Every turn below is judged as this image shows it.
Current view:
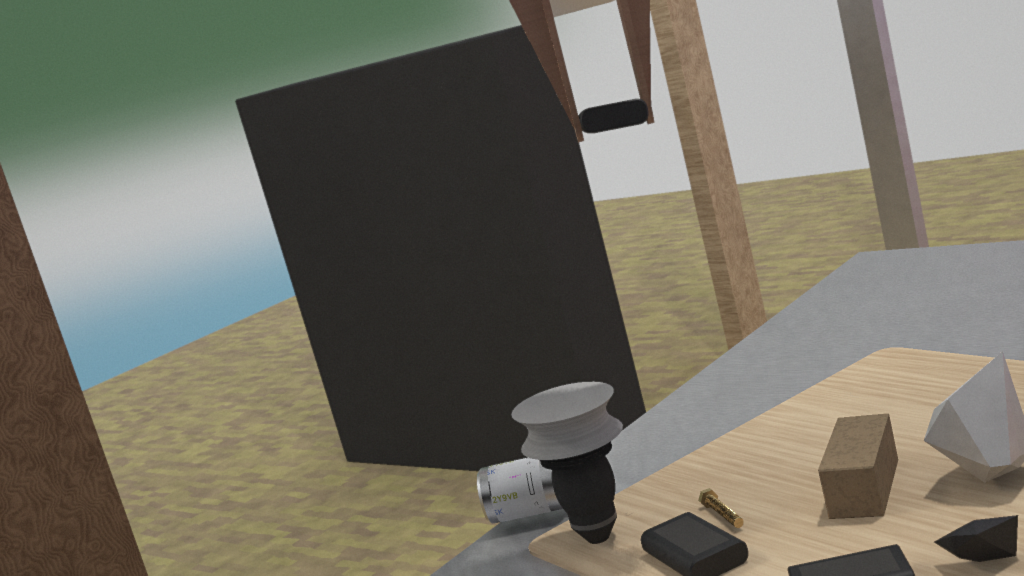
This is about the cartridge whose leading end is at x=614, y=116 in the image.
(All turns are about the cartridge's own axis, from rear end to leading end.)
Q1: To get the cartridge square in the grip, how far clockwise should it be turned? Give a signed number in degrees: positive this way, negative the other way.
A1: -4
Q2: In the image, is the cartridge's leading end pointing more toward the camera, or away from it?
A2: Toward
